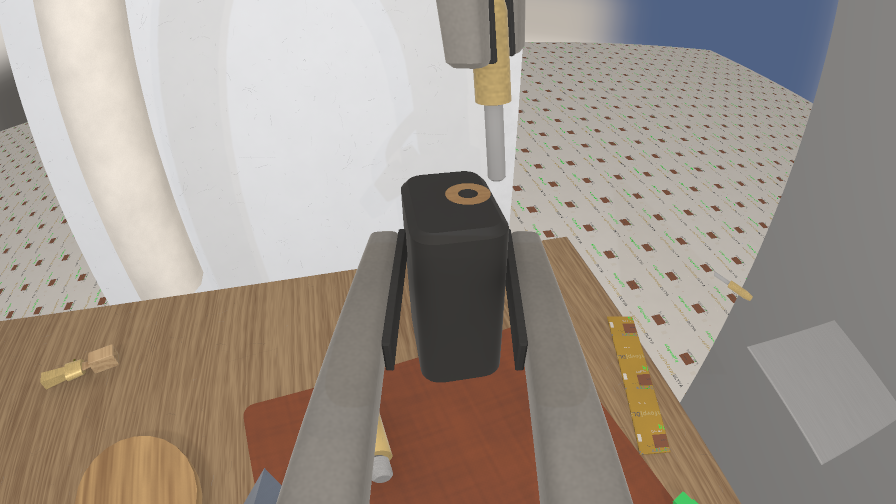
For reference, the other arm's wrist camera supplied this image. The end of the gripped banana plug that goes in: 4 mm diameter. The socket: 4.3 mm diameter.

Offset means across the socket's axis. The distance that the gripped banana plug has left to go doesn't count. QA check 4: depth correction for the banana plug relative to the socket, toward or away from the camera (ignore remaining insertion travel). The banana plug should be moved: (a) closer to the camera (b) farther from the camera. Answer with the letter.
a
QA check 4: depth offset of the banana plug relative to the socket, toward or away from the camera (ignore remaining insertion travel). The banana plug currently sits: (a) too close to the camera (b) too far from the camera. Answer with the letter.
b
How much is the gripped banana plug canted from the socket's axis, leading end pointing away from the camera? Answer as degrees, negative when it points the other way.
-1.5
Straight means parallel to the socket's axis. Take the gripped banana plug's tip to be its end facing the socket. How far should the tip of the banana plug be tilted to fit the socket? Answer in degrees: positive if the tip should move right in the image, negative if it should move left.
-3.8°
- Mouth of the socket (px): [467, 193]
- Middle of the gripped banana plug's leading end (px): [496, 179]
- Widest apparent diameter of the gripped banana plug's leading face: 12 px
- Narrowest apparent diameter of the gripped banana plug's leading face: 5 px
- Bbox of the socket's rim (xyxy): [457, 189, 478, 198]
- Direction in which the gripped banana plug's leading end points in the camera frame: [0.08, 0.84, 0.53]
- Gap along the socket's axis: 1.2 mm
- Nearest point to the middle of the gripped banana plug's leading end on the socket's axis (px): [468, 188]
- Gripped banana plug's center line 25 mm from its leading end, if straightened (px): [499, 68]
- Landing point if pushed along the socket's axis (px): [496, 183]
